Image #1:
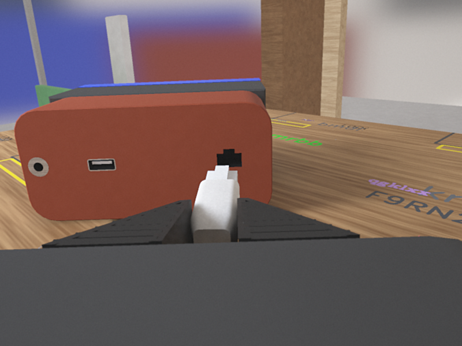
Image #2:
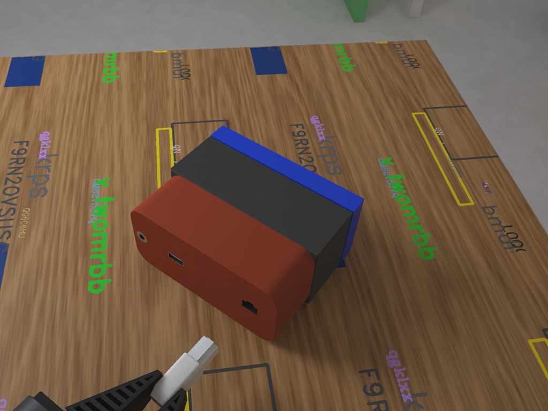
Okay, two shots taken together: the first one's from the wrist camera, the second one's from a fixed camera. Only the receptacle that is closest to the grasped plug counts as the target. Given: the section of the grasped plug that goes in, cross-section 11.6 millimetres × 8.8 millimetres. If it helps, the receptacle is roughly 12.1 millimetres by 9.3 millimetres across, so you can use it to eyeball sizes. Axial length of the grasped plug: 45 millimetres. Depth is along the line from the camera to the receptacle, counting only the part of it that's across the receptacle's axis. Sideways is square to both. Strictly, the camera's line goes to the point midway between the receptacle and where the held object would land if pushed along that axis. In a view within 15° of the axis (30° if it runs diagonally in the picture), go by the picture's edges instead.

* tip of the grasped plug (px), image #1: (223, 178)
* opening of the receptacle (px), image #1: (229, 160)
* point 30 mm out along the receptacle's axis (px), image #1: (228, 181)
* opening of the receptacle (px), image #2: (249, 307)
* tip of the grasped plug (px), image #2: (211, 343)
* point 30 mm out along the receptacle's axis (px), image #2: (220, 341)
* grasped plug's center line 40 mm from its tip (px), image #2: (164, 396)
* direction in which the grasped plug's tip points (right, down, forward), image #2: [0.62, -0.62, 0.48]
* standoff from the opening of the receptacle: 35.4 mm
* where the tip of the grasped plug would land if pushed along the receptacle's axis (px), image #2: (247, 302)
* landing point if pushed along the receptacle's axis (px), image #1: (224, 153)
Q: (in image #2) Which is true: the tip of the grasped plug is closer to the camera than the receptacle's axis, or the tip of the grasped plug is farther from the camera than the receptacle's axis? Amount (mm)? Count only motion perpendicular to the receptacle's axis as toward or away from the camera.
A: closer, 2.8 mm
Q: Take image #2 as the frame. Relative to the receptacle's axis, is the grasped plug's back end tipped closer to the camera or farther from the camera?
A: farther
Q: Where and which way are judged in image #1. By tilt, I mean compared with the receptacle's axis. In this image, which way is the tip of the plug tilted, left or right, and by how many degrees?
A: Right, 2.4 degrees
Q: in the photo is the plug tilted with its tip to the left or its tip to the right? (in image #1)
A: right
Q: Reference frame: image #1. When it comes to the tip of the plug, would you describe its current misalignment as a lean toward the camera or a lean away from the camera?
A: Toward
